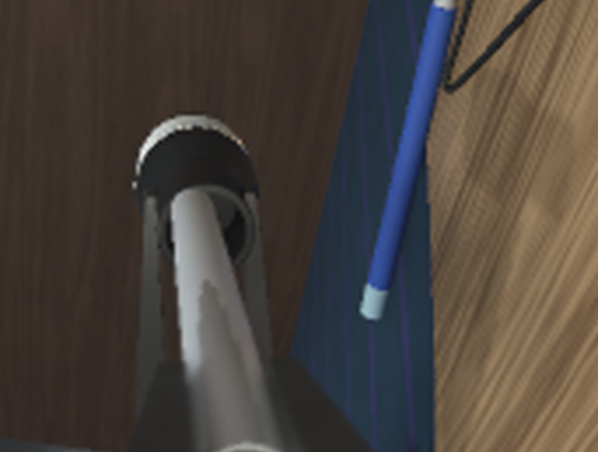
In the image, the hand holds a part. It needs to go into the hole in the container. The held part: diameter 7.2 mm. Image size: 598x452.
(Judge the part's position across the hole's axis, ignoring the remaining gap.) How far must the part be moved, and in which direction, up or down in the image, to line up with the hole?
9.0 mm down
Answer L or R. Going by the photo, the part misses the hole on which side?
L
